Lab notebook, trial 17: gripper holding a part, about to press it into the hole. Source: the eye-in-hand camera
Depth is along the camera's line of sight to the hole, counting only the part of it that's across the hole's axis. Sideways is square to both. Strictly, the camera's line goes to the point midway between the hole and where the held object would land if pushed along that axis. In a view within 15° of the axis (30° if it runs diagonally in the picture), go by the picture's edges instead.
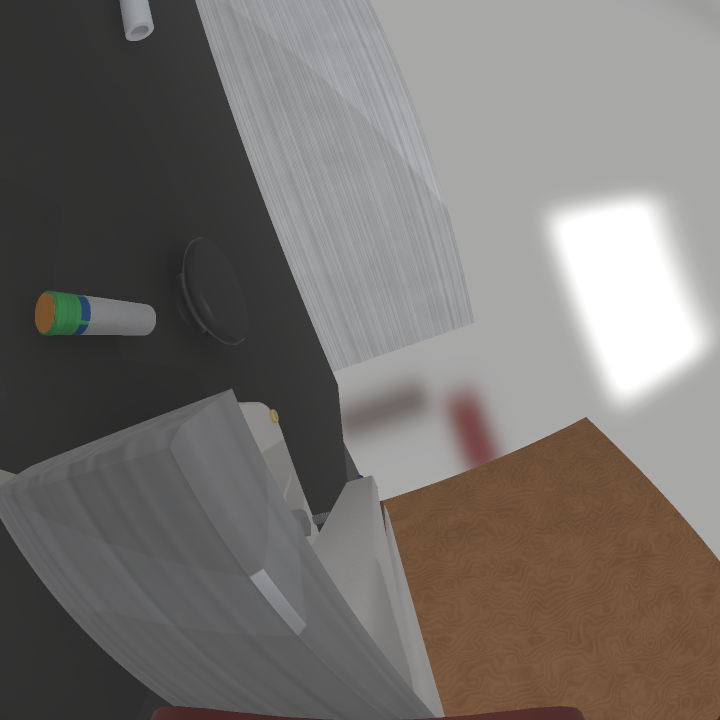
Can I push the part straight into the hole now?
Yes. It's lined up and straight, so guide it straight in.
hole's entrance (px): (305, 522)
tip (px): (313, 520)
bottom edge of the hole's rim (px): (307, 527)
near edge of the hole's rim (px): (303, 522)
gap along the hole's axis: 2.7 mm
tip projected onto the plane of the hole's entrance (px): (305, 522)
